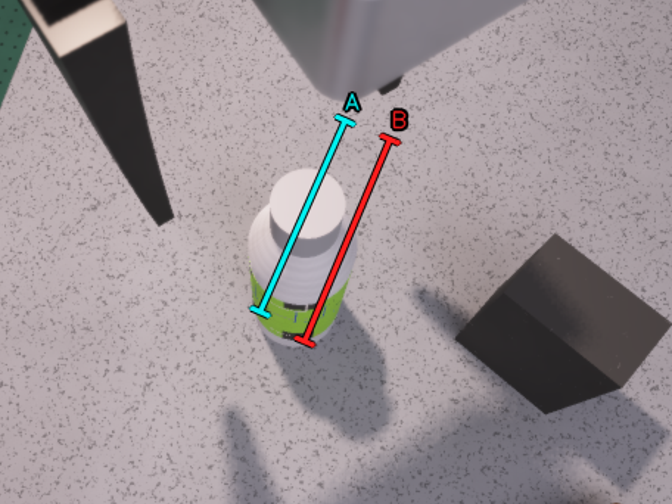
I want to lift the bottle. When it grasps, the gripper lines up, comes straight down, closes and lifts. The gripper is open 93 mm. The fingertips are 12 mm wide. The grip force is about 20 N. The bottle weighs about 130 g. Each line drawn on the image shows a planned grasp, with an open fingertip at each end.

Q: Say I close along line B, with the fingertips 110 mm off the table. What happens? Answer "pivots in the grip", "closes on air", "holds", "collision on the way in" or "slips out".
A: slips out
